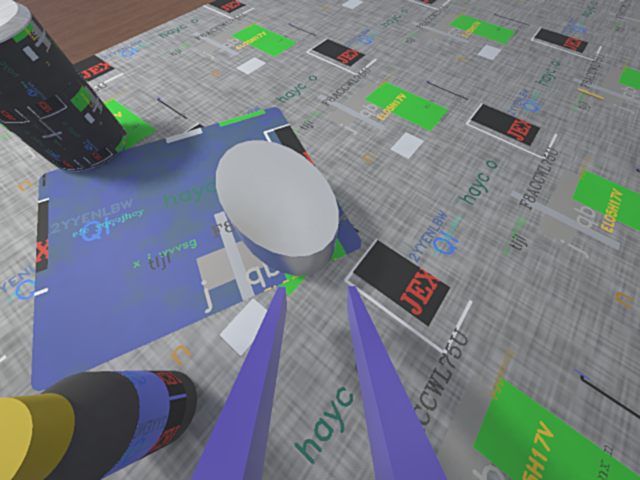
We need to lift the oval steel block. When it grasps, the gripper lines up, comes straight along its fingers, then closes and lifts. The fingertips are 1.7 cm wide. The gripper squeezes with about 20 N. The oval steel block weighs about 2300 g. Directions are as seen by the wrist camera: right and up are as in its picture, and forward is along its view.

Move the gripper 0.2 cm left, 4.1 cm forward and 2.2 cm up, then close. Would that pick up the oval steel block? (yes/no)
no
